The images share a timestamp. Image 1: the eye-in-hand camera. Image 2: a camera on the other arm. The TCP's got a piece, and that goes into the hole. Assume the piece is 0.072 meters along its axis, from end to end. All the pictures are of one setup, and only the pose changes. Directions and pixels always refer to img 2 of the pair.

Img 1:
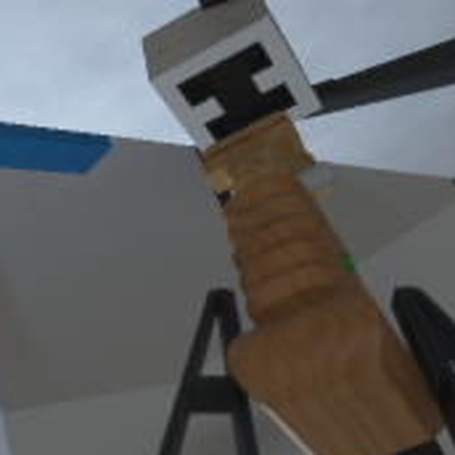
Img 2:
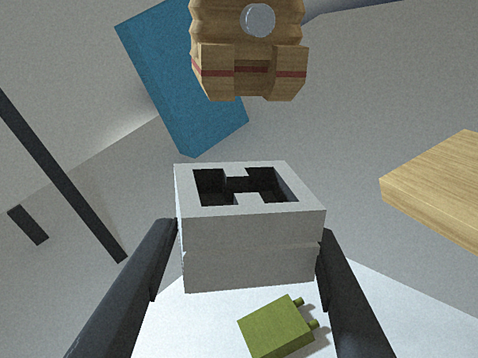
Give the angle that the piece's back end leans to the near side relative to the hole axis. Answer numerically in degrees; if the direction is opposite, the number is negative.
0.1

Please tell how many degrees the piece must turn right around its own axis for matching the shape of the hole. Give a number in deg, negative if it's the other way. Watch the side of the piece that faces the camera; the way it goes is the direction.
0.0

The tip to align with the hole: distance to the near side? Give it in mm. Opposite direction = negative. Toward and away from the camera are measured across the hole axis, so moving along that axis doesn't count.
0
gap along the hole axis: 24 mm

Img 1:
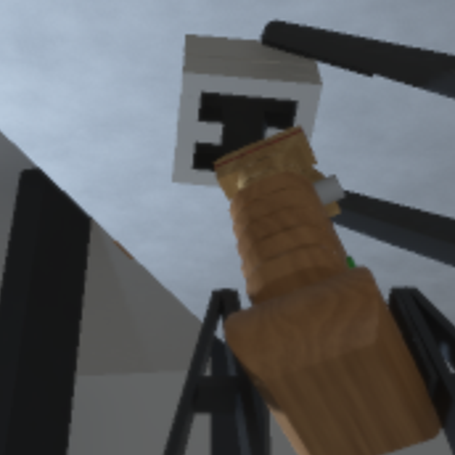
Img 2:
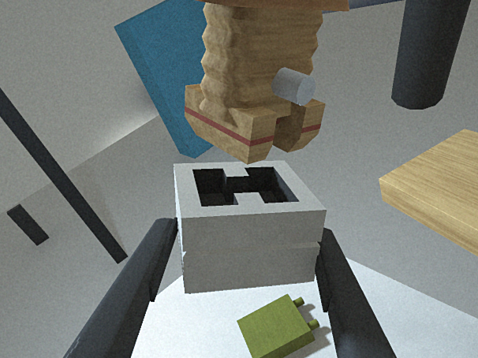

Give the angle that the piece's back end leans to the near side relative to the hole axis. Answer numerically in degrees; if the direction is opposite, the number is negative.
5.0

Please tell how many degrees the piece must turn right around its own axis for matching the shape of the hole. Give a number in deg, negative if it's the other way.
-30.4

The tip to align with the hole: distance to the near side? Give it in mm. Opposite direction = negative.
-6
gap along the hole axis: 14 mm
